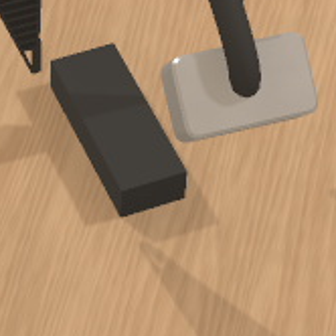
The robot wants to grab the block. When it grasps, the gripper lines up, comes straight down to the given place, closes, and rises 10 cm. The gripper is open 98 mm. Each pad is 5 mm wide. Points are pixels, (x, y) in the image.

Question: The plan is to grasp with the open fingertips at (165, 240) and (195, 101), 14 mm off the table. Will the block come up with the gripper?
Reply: No
